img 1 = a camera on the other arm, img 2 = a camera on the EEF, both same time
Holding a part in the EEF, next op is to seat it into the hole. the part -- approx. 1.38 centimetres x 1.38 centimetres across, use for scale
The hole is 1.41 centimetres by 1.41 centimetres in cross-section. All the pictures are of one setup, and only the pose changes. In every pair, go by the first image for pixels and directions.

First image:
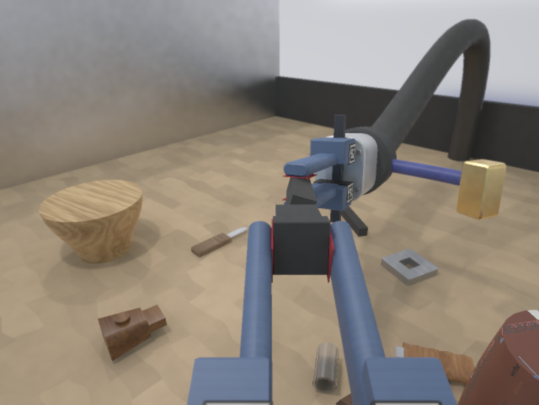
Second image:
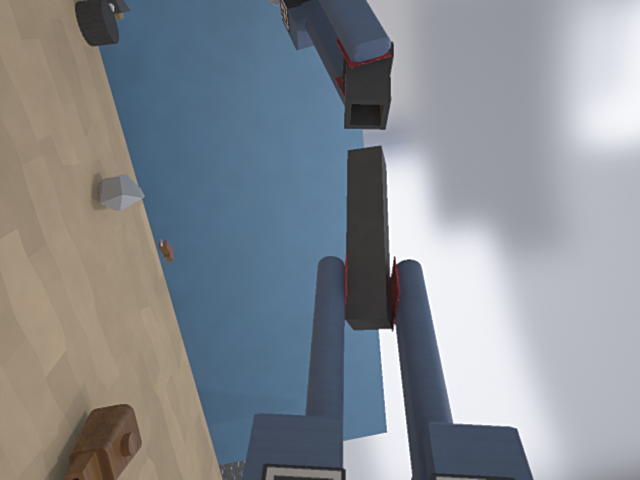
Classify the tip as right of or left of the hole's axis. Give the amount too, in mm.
Right, 5.0 mm
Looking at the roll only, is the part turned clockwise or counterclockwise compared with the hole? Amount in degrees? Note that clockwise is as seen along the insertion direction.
Counterclockwise, 15.1°

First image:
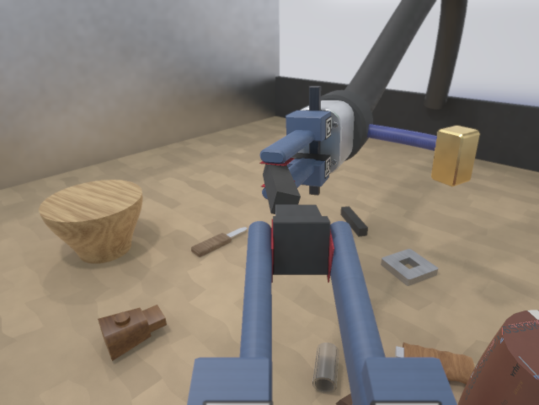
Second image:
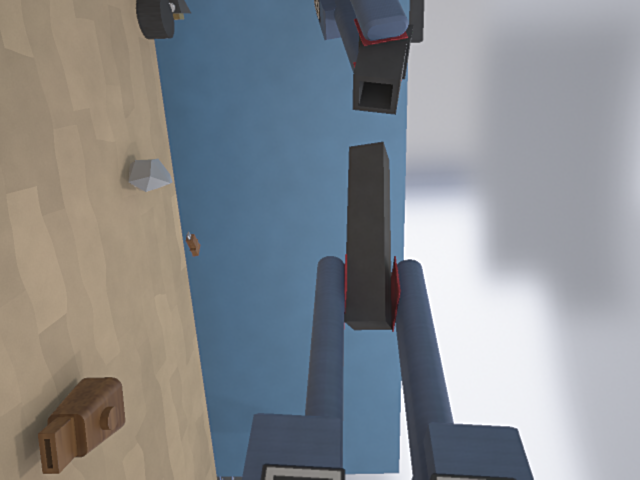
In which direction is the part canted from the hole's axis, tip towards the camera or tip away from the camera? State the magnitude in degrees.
Away, 9.4°
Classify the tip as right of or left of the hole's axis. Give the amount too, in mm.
Left, 3.1 mm
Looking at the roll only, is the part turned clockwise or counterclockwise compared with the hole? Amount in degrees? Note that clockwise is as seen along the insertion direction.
Counterclockwise, 14.4°
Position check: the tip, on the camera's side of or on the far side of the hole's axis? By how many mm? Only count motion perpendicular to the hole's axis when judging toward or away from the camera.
Camera's side, 2.8 mm
